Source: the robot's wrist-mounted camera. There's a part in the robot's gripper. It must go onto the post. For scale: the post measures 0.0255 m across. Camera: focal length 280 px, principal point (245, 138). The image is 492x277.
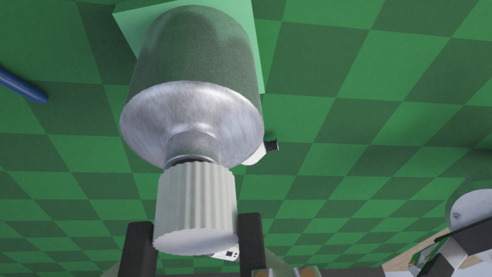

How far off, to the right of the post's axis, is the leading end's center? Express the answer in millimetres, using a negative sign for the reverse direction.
2.5
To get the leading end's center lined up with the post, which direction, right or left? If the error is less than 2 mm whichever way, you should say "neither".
left
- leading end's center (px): (197, 181)
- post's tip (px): (192, 172)
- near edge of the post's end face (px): (193, 156)
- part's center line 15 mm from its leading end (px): (197, 214)
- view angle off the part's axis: 61°
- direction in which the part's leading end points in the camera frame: [-0.10, -0.79, 0.60]
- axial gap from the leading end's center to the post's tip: 4.6 mm
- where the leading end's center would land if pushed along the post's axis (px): (197, 172)
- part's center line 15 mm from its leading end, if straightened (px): (195, 213)
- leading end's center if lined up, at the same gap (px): (191, 181)
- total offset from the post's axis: 2.5 mm
